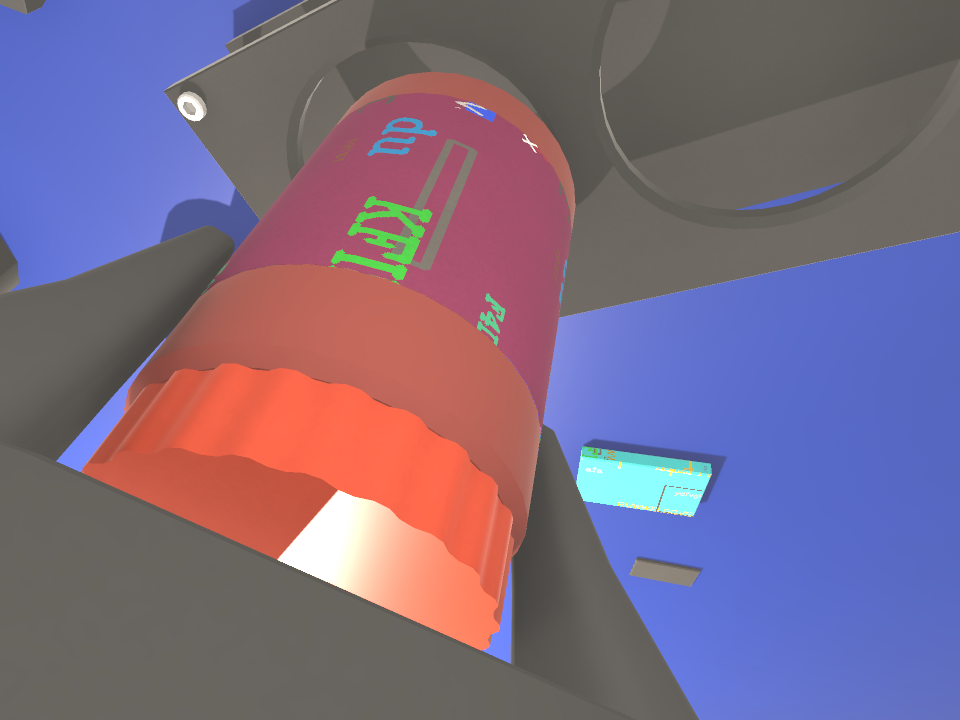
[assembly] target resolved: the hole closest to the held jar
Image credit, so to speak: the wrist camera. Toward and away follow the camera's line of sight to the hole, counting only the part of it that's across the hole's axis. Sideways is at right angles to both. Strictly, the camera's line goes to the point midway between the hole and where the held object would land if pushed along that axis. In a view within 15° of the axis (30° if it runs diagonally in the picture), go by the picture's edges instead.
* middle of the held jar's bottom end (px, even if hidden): (450, 198)
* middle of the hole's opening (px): (424, 190)
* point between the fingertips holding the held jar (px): (385, 355)
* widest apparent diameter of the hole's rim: 280 px
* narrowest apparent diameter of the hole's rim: 234 px
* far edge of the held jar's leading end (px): (413, 277)
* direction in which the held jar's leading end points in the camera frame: [0.19, -0.70, 0.69]
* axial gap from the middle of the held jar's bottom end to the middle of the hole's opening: 9 mm
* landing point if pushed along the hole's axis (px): (458, 179)

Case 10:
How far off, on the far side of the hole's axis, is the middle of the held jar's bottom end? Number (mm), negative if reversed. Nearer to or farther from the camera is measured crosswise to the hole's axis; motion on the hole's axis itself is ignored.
-7

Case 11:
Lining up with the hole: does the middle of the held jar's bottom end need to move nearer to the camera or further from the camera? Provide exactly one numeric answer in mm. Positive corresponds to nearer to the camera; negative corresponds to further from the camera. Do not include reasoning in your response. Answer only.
-7

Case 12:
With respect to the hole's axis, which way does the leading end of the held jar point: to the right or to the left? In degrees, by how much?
right, 0.2 deg
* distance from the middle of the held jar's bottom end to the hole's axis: 10 mm
